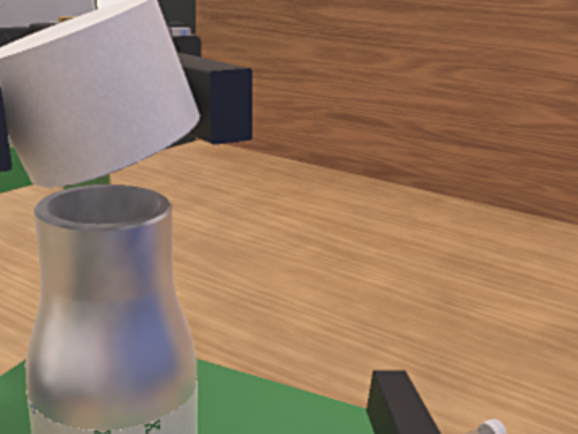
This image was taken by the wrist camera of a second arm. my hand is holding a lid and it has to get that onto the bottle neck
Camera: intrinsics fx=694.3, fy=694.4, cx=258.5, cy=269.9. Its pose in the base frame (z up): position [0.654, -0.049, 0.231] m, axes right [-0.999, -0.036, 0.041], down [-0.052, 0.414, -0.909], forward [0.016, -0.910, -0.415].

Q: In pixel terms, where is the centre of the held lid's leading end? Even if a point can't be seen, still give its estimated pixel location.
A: (116, 146)

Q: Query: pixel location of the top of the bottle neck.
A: (104, 204)

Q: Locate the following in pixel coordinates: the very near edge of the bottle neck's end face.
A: (104, 227)

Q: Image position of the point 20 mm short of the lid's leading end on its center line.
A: (68, 36)

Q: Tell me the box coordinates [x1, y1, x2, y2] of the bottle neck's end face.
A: [36, 184, 169, 227]

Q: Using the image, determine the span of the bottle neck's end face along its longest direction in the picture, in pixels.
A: 133 px

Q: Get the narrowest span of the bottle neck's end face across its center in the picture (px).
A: 43 px

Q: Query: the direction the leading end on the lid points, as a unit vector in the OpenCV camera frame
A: [0.31, 0.84, 0.45]

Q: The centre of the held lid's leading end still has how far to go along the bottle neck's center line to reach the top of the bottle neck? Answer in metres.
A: 0.0157 m

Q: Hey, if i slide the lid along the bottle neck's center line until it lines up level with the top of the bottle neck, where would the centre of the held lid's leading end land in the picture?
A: (120, 228)

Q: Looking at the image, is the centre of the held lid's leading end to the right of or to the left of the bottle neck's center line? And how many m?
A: Right, 0.0028 m

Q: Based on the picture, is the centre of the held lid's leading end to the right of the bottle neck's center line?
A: Yes

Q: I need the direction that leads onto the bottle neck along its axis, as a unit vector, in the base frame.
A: [0.00, 0.00, -1.00]

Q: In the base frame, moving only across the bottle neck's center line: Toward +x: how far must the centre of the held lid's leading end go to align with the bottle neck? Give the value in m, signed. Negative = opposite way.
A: 0.0062

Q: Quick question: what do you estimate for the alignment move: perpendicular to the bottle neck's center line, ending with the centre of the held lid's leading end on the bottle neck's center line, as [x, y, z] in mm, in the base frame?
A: [6.2, -13.0, 0.0]

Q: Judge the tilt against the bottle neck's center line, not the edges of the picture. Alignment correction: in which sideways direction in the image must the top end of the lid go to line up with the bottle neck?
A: Right

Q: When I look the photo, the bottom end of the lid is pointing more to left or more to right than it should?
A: right

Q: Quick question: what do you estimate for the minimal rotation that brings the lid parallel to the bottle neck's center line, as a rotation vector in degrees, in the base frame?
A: [4, -20, 0]

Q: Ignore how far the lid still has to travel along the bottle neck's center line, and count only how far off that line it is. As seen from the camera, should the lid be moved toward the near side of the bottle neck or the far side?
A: far
